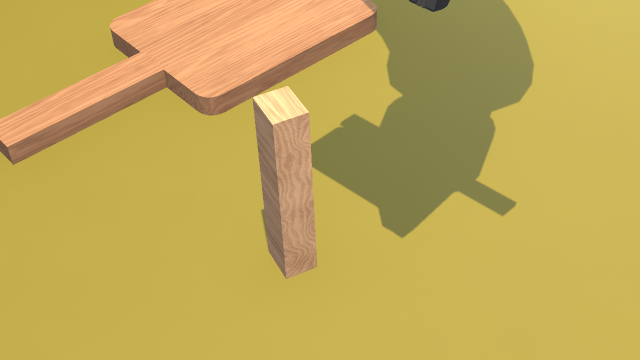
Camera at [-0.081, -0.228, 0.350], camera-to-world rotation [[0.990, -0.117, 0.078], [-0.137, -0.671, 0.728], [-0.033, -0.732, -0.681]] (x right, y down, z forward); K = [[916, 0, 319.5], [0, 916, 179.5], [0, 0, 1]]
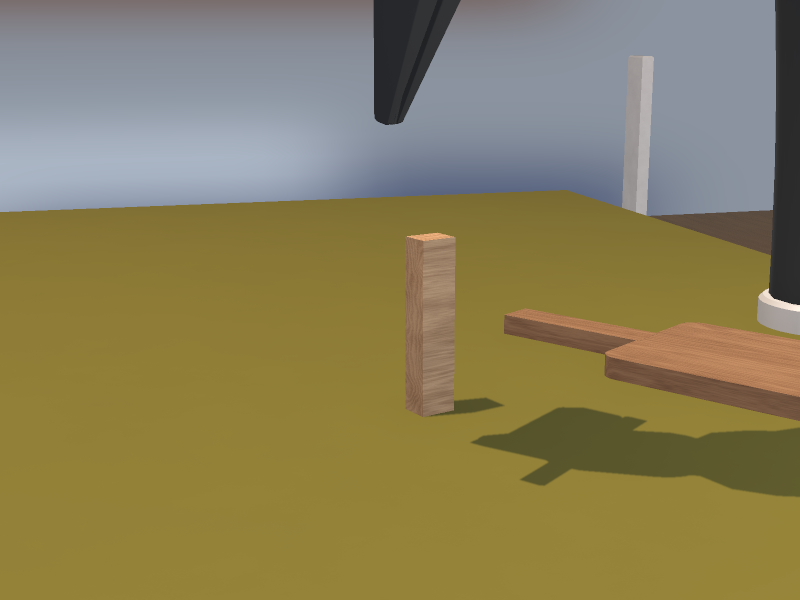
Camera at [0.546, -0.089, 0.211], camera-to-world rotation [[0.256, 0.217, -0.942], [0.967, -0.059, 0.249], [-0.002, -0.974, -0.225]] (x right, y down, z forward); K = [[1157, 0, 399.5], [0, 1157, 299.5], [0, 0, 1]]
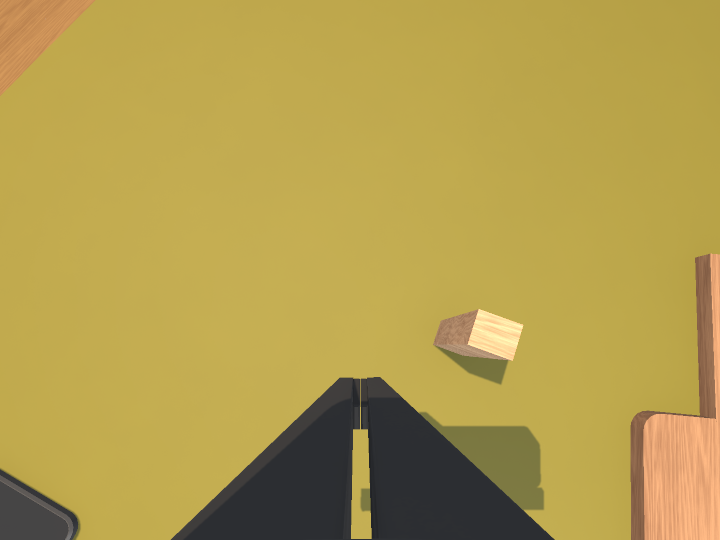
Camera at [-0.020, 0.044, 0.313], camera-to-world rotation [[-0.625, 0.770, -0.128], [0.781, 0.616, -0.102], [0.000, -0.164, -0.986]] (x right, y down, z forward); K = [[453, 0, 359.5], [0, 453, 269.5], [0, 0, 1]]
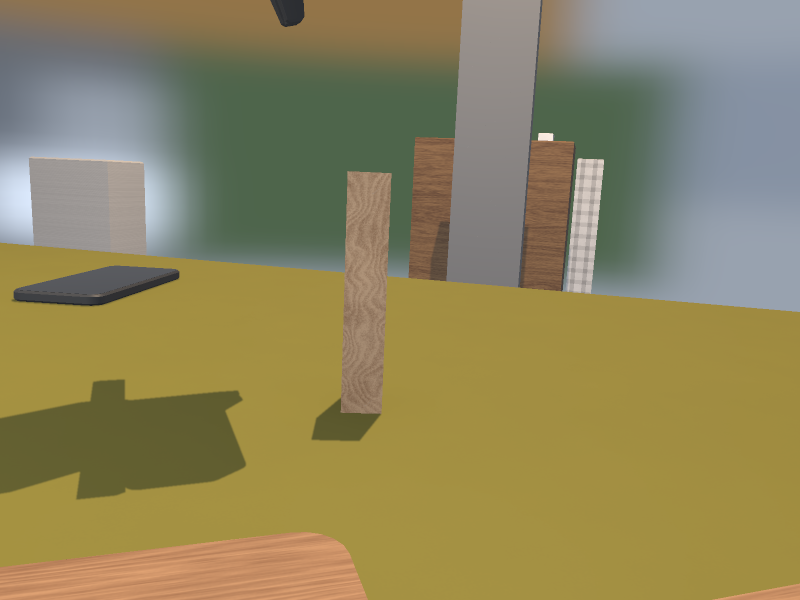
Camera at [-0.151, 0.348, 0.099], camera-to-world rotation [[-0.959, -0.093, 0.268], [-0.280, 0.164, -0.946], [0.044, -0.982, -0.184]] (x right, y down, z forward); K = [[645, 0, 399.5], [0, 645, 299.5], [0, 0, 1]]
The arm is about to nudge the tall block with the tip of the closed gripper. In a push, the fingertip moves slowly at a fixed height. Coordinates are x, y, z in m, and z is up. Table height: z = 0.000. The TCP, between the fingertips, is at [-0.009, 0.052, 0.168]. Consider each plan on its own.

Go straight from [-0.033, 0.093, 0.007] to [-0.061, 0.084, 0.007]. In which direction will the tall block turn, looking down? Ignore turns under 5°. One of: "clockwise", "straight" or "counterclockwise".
clockwise

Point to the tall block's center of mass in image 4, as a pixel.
[365, 292]

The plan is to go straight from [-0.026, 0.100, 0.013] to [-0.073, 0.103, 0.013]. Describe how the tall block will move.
It slides, and turns counterclockwise by about 55° (seen from above).

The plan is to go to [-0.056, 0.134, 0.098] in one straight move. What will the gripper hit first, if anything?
Nothing

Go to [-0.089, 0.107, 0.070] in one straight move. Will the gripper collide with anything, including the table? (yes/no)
yes
